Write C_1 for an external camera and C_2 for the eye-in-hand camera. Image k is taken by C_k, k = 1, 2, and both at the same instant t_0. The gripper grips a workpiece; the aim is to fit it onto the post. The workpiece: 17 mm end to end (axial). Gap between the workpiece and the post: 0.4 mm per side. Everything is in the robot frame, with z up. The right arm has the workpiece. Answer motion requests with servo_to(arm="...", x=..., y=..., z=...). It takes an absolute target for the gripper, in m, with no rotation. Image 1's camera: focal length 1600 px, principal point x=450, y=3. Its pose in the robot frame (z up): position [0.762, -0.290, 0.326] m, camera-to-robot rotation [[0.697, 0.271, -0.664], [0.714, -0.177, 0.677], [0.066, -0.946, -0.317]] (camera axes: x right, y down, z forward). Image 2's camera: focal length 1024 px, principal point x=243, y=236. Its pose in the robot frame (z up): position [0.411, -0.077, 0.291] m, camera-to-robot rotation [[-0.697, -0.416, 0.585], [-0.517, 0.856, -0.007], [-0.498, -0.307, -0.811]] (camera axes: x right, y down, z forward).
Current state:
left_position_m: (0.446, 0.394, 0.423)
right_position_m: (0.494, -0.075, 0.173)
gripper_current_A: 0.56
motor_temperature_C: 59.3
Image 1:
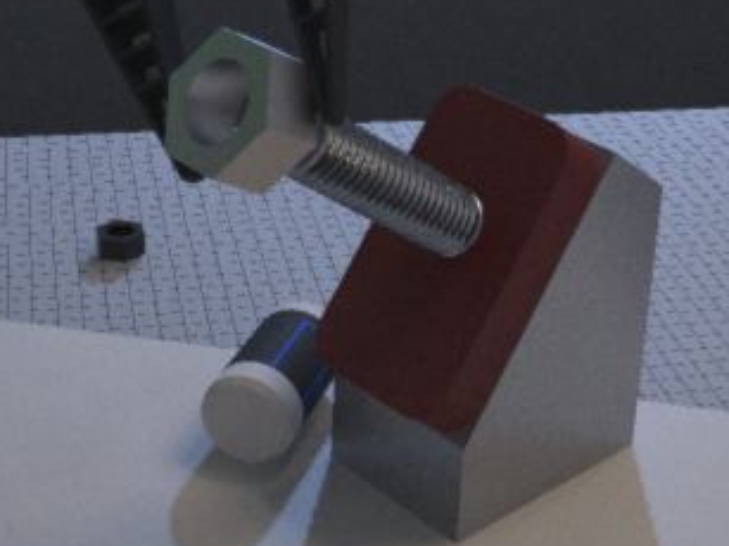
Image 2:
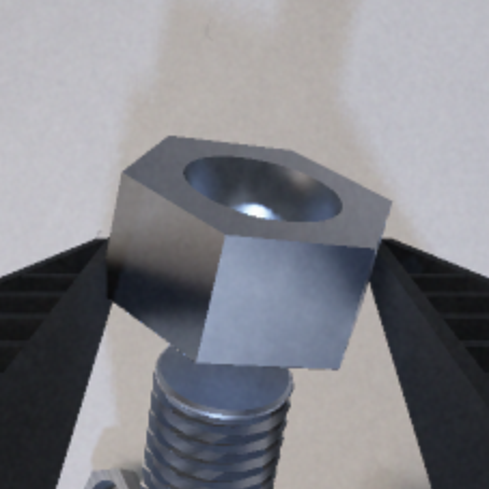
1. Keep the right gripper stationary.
servo_to(arm="right", x=0.494, y=-0.075, z=0.173)
